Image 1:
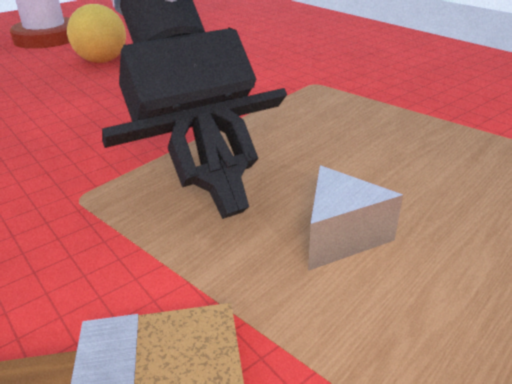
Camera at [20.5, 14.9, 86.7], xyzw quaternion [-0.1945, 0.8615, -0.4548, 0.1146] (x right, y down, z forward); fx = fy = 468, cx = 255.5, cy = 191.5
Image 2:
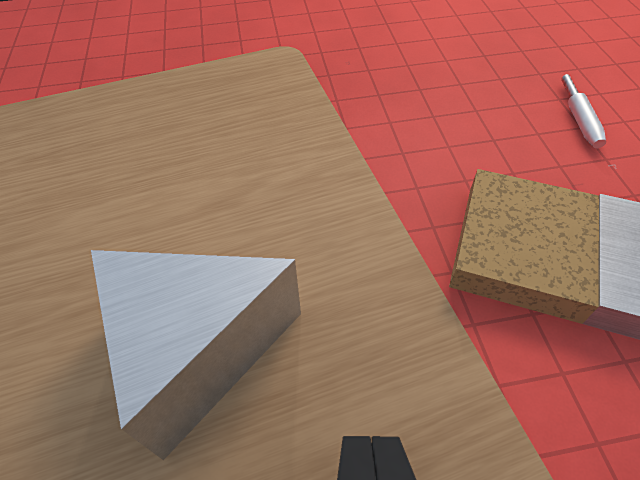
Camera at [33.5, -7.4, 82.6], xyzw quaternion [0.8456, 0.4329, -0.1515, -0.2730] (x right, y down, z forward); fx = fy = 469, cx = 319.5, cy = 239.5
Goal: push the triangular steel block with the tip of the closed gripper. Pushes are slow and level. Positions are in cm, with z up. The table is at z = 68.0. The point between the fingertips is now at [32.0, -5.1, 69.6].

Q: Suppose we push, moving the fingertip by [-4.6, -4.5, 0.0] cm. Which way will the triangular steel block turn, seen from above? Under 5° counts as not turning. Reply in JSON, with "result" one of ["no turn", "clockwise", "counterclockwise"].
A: {"result": "clockwise"}

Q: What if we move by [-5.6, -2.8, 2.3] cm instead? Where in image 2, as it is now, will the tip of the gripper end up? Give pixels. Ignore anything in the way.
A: [152, 319]

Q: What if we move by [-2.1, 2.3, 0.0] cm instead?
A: [386, 349]
